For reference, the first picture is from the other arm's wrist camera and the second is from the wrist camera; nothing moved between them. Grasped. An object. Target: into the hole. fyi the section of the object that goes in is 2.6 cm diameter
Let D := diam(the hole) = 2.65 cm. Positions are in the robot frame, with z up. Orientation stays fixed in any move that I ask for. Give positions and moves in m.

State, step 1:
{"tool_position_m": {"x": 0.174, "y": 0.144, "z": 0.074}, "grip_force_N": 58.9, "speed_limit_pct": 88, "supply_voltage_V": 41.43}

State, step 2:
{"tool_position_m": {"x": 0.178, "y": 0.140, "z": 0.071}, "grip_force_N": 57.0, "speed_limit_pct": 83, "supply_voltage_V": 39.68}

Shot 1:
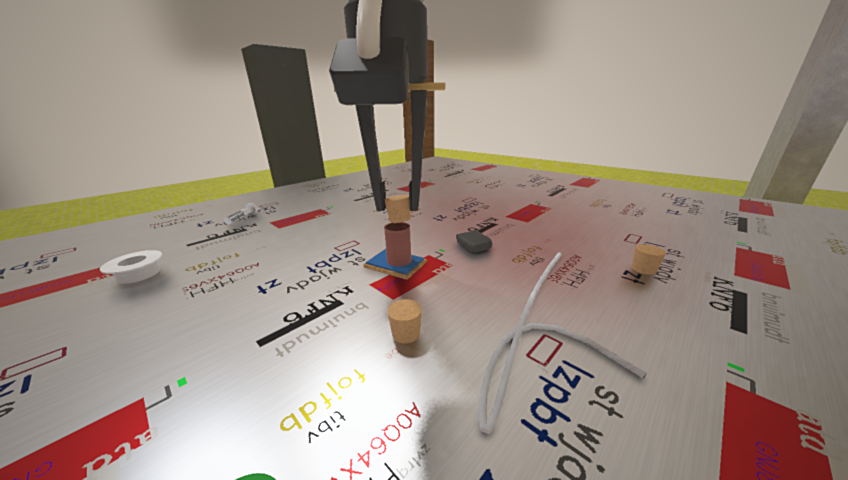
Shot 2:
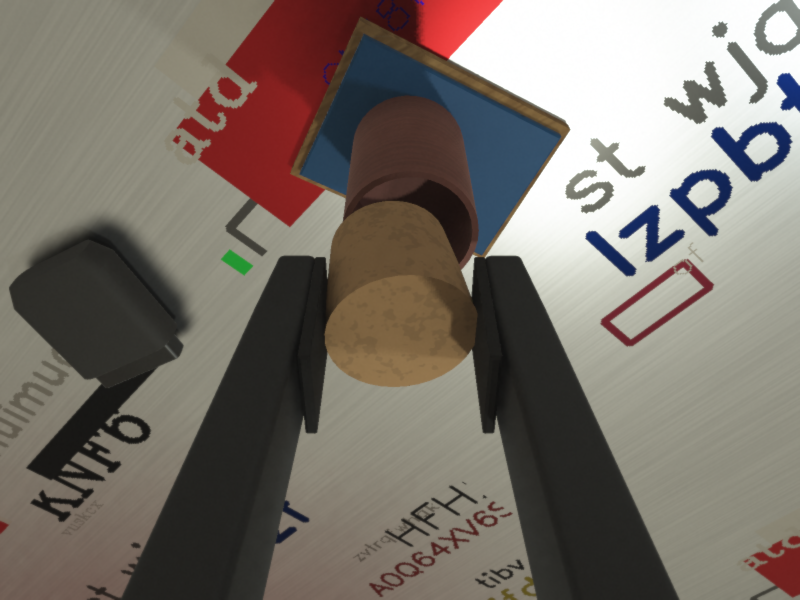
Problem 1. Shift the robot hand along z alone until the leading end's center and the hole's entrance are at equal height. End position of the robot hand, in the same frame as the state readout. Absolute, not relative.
{"x": 0.178, "y": 0.140, "z": 0.063}
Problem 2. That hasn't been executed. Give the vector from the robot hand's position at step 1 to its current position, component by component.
{"x": 0.004, "y": -0.004, "z": -0.003}
